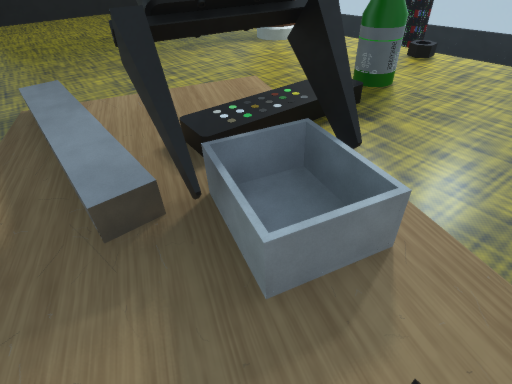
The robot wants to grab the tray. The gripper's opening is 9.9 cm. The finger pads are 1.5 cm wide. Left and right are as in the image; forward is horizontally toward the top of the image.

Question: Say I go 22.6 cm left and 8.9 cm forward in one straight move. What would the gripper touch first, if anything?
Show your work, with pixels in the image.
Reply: Path of the gripper's tip: (282, 170) to (1, 120)
Height above the table: 2.7 cm to 2.7 cm
After 1.6 cm, a finger hits the tray at (307, 124).
Answer: The tray
